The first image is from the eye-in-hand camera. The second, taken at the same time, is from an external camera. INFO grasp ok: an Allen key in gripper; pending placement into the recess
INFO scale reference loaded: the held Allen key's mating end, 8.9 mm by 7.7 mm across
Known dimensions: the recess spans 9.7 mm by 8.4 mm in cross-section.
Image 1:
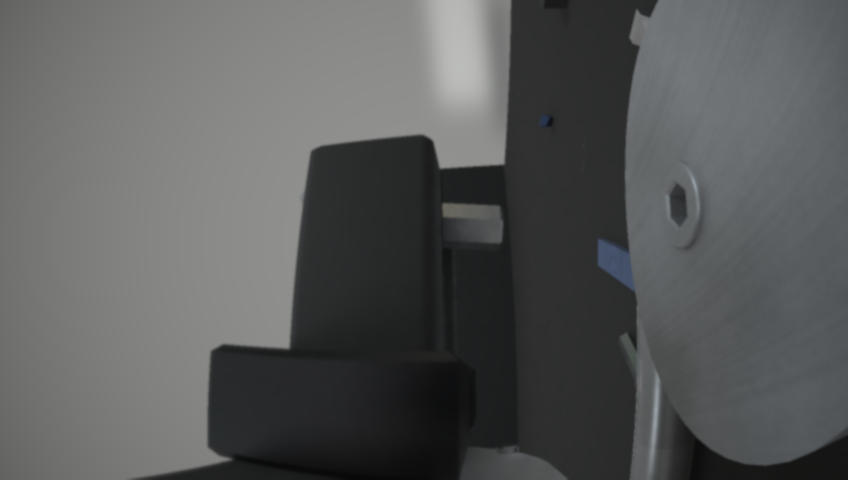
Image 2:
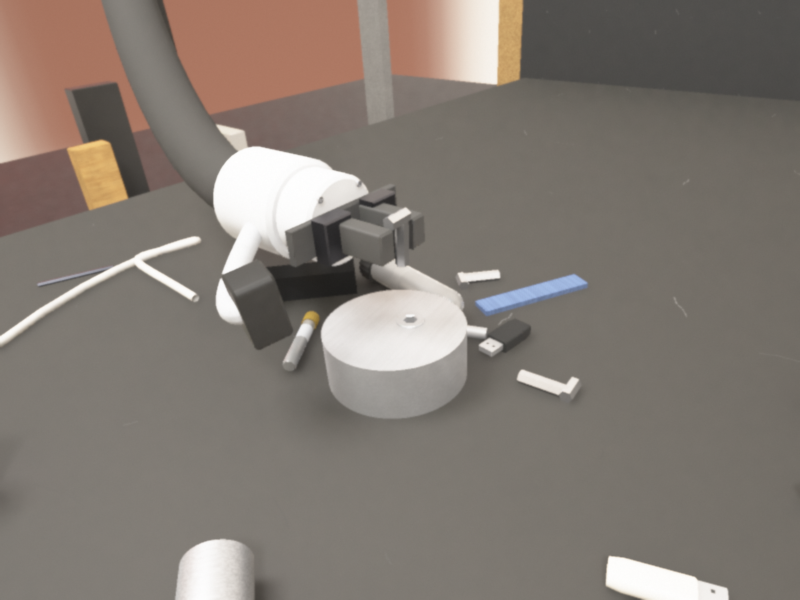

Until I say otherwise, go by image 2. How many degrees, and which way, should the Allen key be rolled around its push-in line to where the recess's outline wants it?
10° counterclockwise.
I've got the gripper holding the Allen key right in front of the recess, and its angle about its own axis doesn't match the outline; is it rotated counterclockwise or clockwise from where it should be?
It's rotated 10° clockwise from where it should be.
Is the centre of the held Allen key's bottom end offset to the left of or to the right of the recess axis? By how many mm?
left, 3 mm
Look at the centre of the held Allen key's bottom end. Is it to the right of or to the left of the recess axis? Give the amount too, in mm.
left, 3 mm
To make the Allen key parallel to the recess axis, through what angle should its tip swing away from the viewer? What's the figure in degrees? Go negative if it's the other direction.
-6
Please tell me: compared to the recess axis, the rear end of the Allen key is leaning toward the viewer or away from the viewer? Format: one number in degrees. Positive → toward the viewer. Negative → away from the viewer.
6
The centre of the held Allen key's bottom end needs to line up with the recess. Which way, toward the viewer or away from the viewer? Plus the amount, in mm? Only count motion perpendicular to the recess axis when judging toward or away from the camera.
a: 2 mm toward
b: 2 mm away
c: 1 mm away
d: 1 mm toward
a
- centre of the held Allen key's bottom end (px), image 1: (501, 228)
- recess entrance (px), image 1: (676, 205)
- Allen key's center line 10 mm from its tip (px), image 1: (450, 226)
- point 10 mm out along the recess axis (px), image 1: (635, 206)
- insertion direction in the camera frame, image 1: [0.99, -0.05, -0.14]
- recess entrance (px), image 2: (410, 318)
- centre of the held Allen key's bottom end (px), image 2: (402, 264)
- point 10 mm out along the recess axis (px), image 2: (409, 305)
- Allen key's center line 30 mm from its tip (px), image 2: (401, 221)
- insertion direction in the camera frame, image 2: [0.05, 0.86, 0.51]
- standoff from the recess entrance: 39 mm
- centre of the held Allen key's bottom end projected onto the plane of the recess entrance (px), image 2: (405, 317)
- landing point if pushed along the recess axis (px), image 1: (680, 219)
